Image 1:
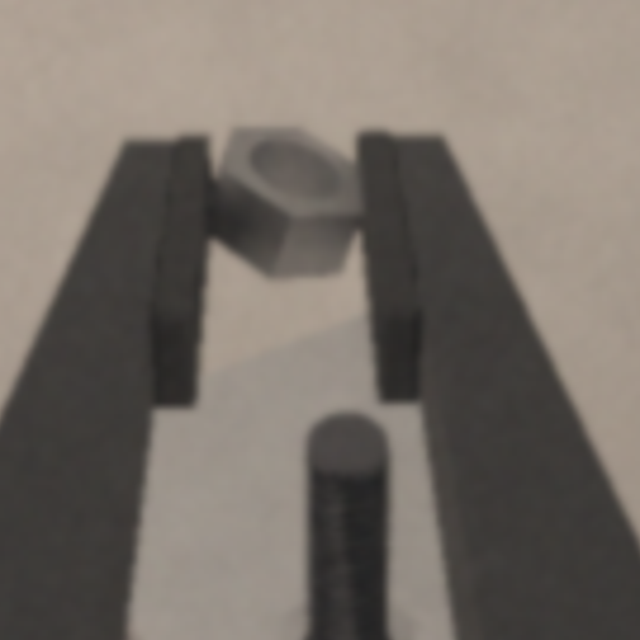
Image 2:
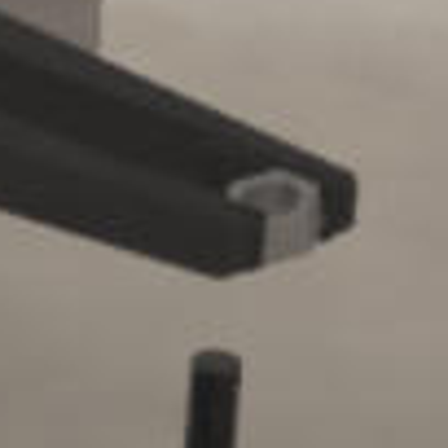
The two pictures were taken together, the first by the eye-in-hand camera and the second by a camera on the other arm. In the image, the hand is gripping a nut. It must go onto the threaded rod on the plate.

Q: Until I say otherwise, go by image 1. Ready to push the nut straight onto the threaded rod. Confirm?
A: Not yet. Swing the nut's rear end 18° left, pivoting on its leading end. Move the nut 5 mm right and 3 mm closer to the camera. Then slide it straight on.
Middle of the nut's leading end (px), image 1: (273, 232)
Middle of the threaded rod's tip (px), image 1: (347, 441)
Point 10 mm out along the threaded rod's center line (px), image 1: (347, 313)
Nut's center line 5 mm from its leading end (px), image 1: (295, 169)
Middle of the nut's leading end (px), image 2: (274, 237)
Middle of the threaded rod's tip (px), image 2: (216, 359)
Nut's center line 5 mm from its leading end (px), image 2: (269, 200)
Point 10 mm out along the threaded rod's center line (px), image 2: (223, 277)
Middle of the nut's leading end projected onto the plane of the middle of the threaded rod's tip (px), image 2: (264, 355)
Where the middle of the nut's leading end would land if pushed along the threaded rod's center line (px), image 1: (276, 411)
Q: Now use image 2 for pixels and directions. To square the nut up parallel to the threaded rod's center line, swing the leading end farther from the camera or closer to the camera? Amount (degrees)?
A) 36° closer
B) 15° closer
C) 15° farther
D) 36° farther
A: B
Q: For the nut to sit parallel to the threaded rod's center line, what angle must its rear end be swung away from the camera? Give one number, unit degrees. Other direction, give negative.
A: 15
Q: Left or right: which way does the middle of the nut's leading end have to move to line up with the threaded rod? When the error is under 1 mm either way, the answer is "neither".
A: Left
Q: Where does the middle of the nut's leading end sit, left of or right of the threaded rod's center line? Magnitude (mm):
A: 5 mm right
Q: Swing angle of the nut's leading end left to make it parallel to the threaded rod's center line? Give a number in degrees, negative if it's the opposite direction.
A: 11
